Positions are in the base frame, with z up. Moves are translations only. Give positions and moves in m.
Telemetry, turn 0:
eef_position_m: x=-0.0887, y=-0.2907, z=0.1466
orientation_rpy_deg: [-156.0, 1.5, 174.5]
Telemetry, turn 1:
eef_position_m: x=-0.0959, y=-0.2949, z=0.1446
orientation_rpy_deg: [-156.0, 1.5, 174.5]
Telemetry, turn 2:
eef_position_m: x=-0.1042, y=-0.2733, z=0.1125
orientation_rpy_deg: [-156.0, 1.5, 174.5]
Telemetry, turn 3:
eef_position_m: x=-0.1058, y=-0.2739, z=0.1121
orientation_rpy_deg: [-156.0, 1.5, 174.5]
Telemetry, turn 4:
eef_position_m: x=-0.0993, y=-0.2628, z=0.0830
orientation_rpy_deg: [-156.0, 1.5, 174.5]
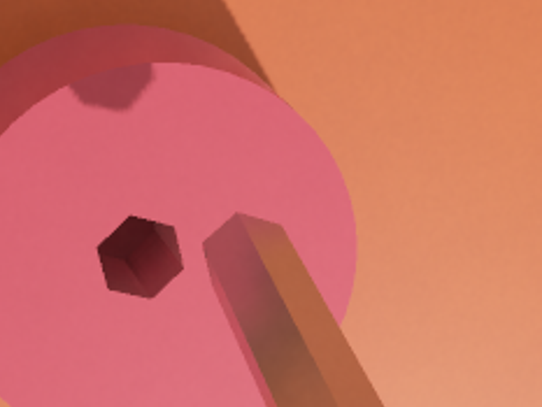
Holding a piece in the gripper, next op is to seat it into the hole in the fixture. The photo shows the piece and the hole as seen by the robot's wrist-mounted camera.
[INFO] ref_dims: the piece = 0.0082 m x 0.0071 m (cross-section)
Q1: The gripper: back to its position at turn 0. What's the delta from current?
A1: x=0.0106, y=-0.0279, z=0.0636
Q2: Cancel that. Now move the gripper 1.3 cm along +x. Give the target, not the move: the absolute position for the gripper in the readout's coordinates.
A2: x=-0.0863, y=-0.2628, z=0.0830
